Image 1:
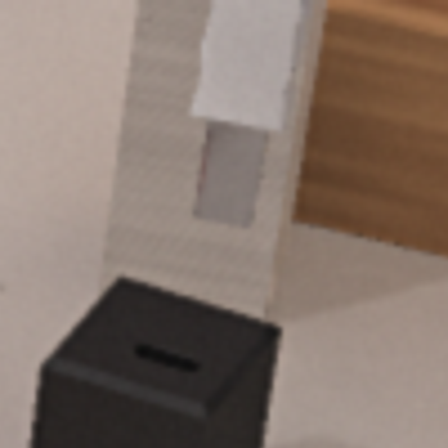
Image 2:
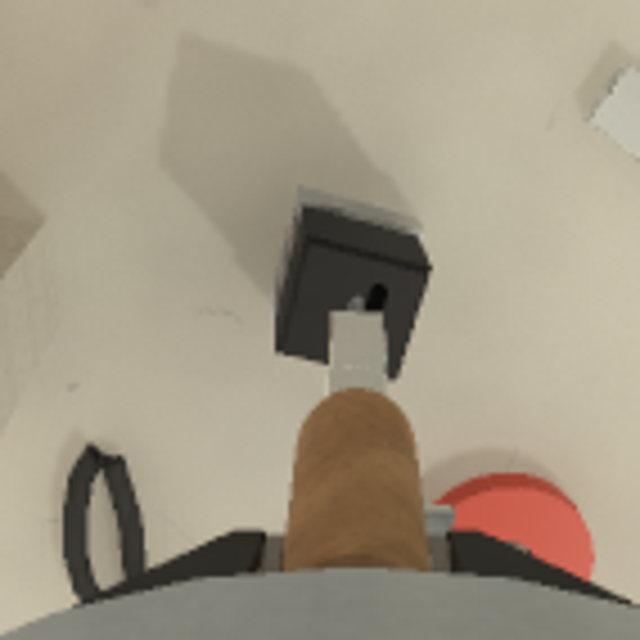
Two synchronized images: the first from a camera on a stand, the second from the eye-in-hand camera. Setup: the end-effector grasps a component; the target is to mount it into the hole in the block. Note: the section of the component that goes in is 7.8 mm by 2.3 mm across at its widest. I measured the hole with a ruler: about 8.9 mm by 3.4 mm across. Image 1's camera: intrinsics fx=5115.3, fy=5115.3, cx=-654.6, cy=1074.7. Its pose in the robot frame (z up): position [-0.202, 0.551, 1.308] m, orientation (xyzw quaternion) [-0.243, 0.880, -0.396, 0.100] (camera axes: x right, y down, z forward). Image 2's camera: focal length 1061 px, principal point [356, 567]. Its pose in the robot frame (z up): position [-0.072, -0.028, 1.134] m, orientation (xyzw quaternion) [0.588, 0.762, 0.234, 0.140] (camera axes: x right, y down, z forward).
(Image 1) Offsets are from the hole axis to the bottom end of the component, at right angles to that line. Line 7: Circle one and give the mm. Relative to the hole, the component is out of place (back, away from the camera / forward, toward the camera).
Back, away from the camera, 4.5 mm
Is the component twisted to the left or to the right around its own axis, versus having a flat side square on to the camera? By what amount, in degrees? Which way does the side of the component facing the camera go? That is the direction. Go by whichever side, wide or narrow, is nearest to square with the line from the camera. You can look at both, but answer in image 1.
Unclear from this view: probably between 12° left and 20° right. I'd look again from closer, or from another side.
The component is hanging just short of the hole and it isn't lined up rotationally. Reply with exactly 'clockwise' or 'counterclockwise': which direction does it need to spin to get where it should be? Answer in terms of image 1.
clockwise
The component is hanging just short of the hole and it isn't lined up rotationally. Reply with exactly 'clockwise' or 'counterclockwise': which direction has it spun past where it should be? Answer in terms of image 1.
counterclockwise
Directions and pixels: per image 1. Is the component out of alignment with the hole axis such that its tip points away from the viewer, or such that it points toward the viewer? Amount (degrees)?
Toward, 4°
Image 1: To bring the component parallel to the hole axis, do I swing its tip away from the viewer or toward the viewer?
Away
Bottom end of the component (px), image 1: [222, 219]
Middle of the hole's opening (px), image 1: [167, 357]
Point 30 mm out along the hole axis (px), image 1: [196, 160]
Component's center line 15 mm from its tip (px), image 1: [240, 115]
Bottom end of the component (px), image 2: [356, 317]
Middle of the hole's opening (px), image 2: [374, 306]
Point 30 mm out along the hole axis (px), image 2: [388, 361]
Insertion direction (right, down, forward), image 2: [-0.06, -0.52, 0.85]
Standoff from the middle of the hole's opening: 19.0 mm
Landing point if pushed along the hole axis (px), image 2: [349, 285]
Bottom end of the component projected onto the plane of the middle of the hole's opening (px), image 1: [203, 343]
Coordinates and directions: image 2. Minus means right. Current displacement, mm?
3.7 mm
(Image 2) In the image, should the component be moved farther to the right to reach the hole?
Yes
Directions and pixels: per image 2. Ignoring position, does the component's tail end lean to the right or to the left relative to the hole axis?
Left
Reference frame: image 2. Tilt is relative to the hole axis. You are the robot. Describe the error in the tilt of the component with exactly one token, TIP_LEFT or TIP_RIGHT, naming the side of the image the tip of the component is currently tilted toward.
TIP_RIGHT
